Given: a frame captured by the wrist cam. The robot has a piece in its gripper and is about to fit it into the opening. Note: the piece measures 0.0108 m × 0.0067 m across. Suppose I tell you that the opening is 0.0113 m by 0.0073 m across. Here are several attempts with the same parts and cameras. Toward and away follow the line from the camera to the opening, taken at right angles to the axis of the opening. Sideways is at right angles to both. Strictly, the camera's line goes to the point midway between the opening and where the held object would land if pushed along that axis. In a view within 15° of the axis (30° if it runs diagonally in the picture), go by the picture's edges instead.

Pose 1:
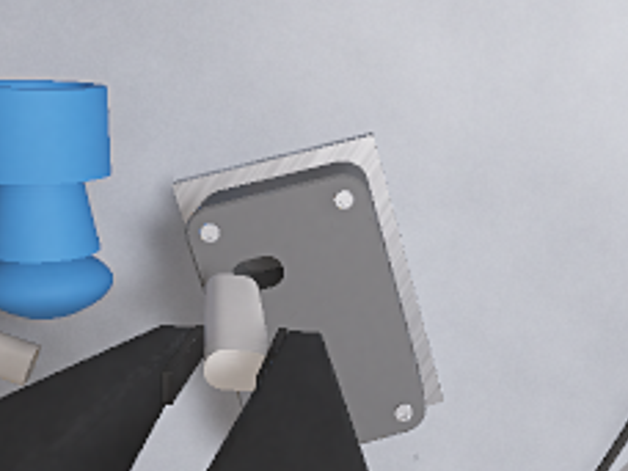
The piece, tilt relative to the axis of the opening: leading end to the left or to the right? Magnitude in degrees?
left, 7°

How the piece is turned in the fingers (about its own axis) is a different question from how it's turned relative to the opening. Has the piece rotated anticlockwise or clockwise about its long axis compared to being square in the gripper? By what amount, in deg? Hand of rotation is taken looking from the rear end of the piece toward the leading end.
clockwise, 7°

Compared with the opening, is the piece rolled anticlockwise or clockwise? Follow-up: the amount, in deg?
clockwise, 24°

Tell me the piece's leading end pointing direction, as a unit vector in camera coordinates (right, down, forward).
[-0.29, -0.23, 0.93]

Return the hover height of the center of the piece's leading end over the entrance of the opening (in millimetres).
8.9 mm

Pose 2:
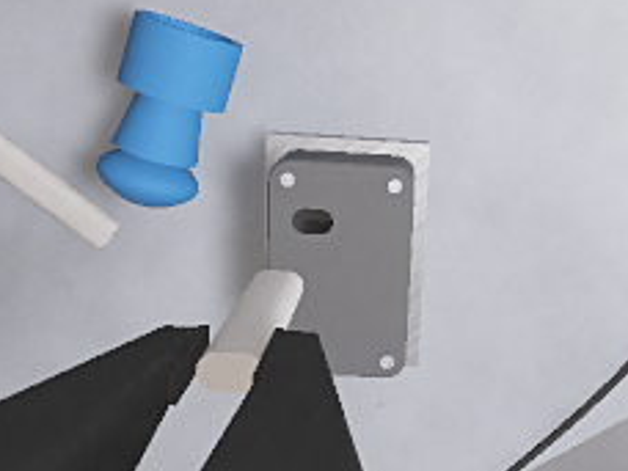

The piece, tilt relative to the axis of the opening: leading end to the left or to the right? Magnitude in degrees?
0°

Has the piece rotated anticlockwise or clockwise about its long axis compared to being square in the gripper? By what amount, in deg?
0°

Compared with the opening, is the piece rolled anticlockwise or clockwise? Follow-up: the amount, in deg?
0°

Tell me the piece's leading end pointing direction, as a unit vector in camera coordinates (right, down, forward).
[-0.09, -0.25, 0.96]

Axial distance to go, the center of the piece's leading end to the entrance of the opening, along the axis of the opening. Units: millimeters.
Hard to tell from nearly end-on: about 56 to 85 mm. A side view would help.

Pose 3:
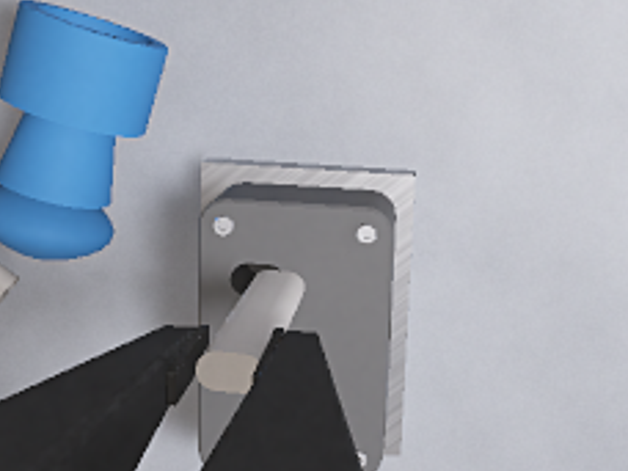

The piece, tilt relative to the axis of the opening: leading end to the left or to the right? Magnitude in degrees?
0°

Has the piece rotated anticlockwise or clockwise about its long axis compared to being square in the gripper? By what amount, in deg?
clockwise, 4°

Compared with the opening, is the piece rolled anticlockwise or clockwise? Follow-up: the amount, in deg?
clockwise, 4°

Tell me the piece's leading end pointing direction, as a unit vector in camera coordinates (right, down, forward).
[-0.09, -0.25, 0.96]

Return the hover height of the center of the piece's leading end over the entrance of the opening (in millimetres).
0.2 mm

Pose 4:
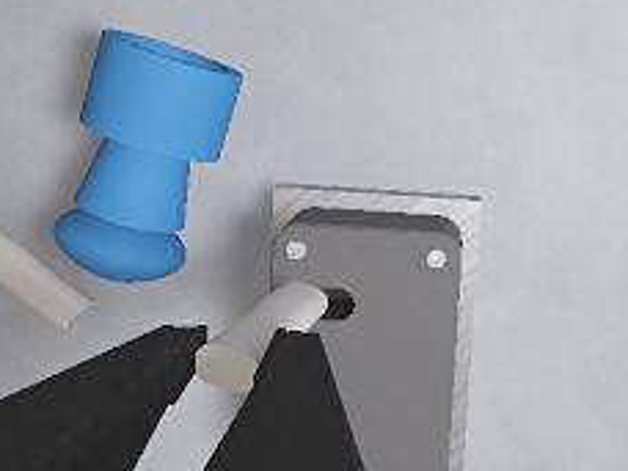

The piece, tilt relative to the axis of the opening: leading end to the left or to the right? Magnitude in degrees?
right, 5°

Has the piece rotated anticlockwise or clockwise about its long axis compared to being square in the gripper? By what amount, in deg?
clockwise, 15°

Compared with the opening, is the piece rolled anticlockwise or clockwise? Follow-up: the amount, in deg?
clockwise, 14°

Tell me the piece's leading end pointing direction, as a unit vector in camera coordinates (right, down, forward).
[0.02, -0.18, 0.98]

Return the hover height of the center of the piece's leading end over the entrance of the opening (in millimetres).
0.6 mm

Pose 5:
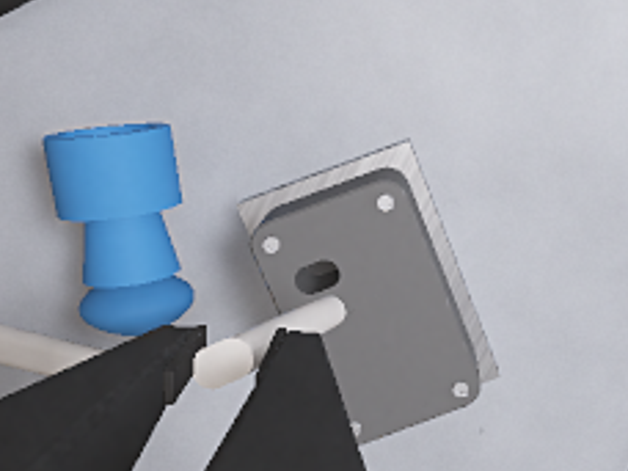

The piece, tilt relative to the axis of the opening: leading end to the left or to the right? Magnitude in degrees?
right, 14°

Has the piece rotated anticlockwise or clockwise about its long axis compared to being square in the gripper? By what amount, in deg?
anticlockwise, 28°

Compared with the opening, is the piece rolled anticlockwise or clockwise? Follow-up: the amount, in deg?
anticlockwise, 4°

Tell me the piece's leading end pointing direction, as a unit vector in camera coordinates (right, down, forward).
[0.10, -0.10, 0.99]

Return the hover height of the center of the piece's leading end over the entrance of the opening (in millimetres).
33.2 mm

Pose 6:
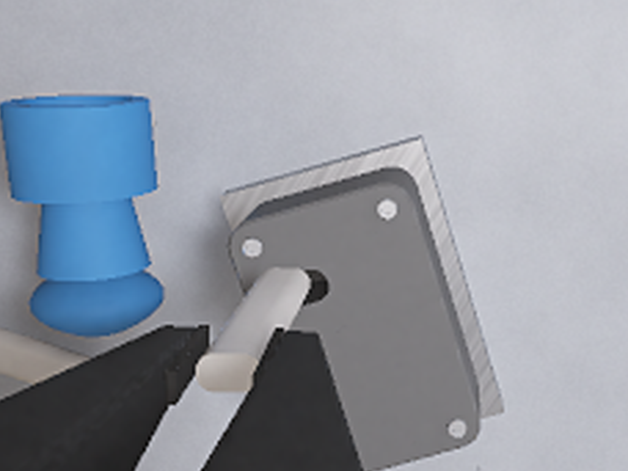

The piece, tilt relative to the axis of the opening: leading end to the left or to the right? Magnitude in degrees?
0°

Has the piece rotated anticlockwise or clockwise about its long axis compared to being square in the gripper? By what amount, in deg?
anticlockwise, 3°

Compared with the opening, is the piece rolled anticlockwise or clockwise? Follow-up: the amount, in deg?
clockwise, 17°

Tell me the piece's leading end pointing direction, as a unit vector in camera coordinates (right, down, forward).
[-0.06, -0.26, 0.96]

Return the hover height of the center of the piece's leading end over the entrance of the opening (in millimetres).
0.2 mm

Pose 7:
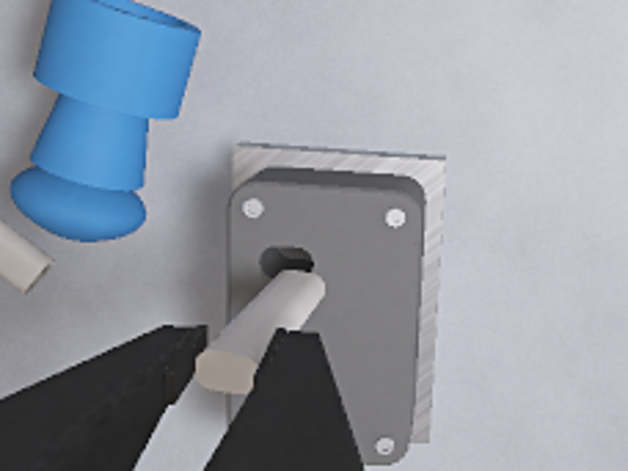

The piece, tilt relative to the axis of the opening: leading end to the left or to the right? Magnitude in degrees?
right, 3°

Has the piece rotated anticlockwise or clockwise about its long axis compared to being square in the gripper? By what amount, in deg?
clockwise, 6°

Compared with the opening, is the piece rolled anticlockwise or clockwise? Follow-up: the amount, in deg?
clockwise, 6°

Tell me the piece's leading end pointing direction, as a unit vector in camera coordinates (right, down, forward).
[0.01, -0.25, 0.97]

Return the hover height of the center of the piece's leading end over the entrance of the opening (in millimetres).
0.4 mm

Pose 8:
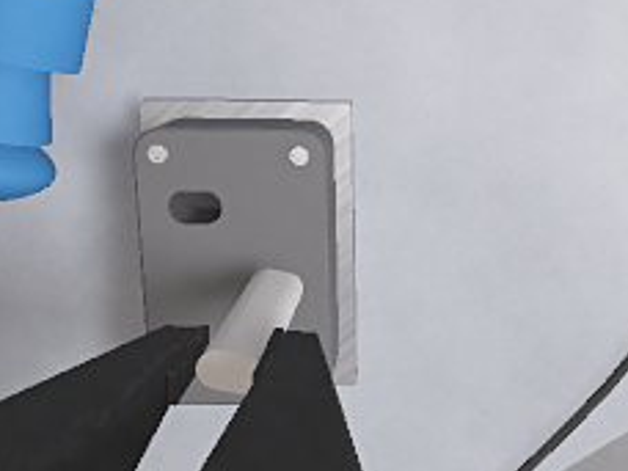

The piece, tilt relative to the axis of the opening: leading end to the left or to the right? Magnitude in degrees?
0°

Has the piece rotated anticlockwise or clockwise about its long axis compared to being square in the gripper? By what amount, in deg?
clockwise, 10°

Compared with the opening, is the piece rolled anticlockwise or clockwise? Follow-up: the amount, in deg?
clockwise, 13°

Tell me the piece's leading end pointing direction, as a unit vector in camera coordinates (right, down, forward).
[-0.09, -0.25, 0.96]

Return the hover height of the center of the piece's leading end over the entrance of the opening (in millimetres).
9.1 mm
